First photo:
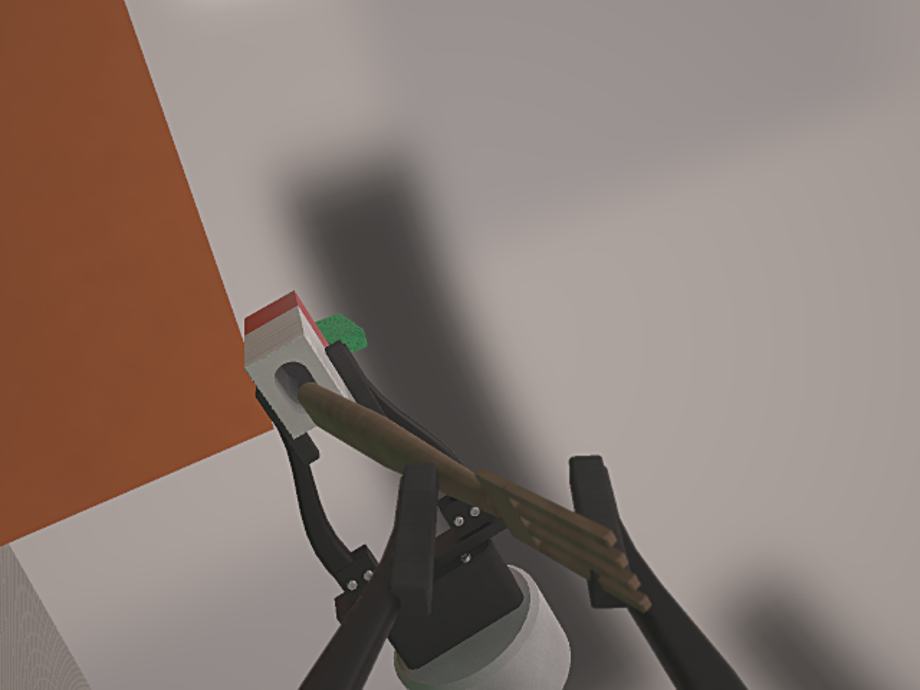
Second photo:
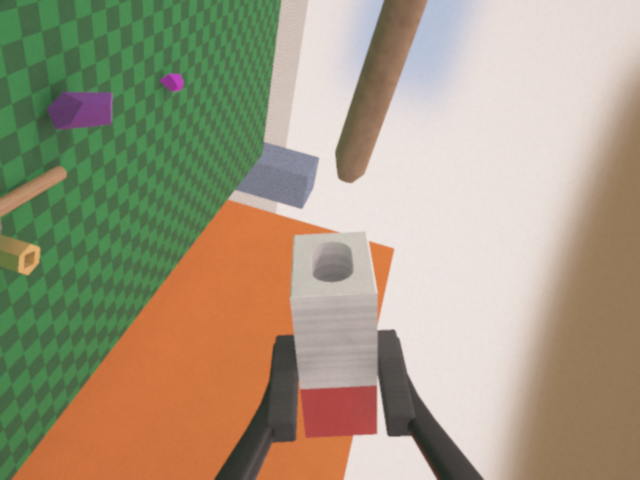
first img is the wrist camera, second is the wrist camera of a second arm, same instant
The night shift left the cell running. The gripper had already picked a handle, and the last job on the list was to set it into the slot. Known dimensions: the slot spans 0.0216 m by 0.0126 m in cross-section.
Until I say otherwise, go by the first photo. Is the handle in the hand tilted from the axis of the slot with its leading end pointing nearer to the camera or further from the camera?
further
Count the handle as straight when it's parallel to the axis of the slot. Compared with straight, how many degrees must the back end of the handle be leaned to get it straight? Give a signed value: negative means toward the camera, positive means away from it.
+8°
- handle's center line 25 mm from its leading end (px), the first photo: (343, 419)
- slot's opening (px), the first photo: (299, 388)
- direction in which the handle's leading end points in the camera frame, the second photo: [-0.28, 0.82, 0.49]
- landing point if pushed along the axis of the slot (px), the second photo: (347, 253)
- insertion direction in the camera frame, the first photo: [-0.26, -0.33, 0.91]
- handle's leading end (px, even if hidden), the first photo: (312, 402)
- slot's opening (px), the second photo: (331, 260)
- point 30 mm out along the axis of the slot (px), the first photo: (305, 423)
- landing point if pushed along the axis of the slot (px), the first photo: (306, 373)
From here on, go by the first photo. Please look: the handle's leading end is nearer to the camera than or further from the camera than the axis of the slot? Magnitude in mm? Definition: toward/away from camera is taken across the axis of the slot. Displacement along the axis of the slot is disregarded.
5.0 mm nearer
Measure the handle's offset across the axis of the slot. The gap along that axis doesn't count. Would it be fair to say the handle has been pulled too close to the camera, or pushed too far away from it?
pulled
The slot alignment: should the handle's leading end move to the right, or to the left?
left
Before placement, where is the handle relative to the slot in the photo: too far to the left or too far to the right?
It's too far to the right.
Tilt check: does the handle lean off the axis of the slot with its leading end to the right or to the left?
left
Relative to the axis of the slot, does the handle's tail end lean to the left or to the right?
right
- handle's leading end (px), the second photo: (345, 174)
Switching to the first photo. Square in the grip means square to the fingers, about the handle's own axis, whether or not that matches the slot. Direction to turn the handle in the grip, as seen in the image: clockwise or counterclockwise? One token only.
clockwise
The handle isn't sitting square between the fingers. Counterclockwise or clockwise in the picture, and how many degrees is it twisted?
Counterclockwise, 28°
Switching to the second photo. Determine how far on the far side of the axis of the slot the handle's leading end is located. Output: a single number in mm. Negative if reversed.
+3.5
